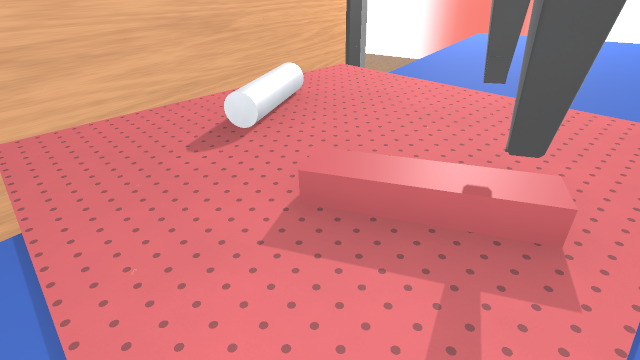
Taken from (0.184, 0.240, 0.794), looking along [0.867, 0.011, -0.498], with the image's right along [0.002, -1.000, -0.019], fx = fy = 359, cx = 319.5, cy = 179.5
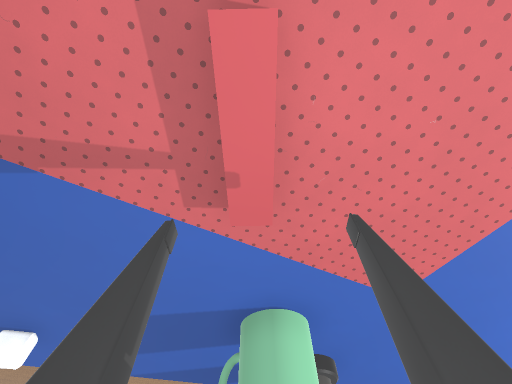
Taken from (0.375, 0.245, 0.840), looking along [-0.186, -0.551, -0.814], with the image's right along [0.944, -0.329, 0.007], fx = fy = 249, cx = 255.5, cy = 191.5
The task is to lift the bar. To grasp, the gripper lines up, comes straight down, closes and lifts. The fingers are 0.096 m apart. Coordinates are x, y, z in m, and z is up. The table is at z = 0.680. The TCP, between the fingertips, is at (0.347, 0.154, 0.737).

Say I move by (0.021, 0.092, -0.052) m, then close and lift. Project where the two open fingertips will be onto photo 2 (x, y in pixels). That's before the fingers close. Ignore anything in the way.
(147, 22) and (334, 14)

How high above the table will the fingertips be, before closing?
0.005 m

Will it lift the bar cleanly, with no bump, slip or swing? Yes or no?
Yes

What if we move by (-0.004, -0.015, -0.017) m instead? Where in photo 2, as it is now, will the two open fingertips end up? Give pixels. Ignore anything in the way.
(188, 226) and (336, 221)

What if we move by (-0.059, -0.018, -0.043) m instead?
(134, 223) and (256, 219)

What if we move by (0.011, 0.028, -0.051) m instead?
(189, 139) and (335, 133)

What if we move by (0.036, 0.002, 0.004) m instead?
(233, 212) and (420, 205)
